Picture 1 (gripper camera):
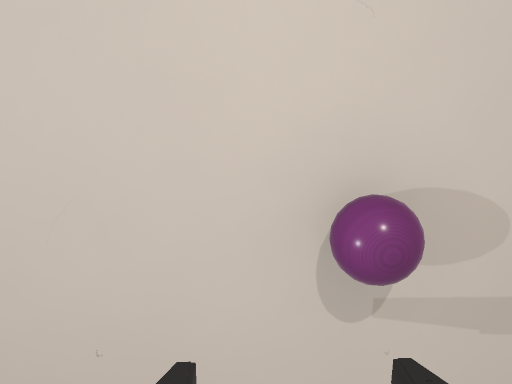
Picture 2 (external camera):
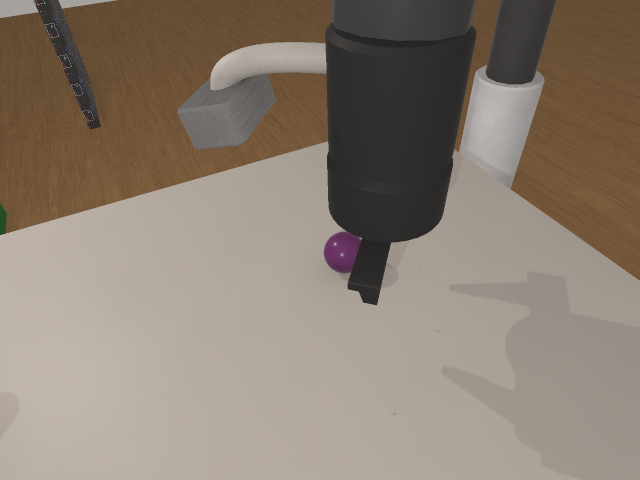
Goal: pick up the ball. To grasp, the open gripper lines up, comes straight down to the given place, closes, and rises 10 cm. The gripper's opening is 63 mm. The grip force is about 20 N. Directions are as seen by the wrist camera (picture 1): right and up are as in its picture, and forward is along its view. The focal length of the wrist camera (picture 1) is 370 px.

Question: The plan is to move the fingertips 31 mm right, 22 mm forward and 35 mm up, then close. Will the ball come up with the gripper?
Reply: Yes

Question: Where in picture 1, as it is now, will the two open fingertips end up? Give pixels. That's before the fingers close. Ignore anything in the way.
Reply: (286, 254) and (451, 252)

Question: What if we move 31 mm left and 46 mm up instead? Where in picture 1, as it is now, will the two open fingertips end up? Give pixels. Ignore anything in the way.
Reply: (98, 230) and (294, 229)

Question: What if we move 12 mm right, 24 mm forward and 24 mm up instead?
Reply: (236, 281) and (398, 279)
